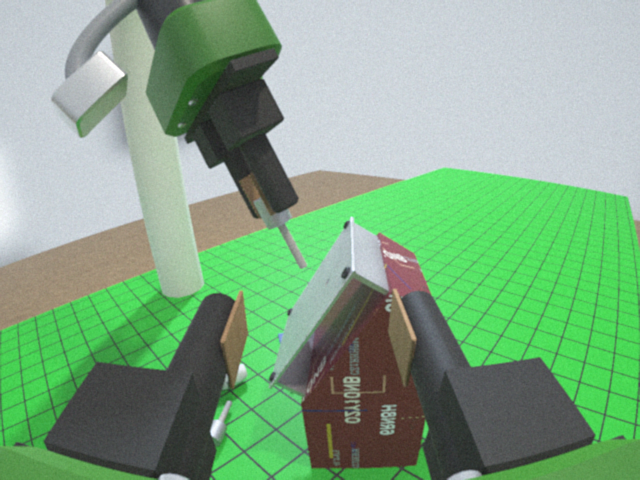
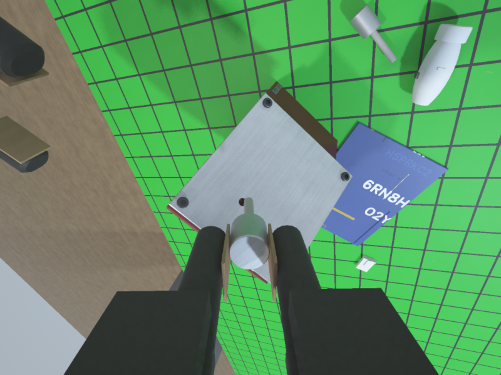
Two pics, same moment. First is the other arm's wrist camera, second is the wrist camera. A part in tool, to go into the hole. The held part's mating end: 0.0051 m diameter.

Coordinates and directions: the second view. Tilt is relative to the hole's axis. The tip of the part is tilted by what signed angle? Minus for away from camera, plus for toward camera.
-24.0°
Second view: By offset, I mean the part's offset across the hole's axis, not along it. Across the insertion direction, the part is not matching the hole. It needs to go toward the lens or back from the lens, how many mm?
Back from the lens, 1.9 mm.
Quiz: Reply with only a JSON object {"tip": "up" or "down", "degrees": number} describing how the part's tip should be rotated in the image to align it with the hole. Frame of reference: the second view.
{"tip": "down", "degrees": 23.8}
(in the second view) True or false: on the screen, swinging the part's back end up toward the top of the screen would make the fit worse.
False
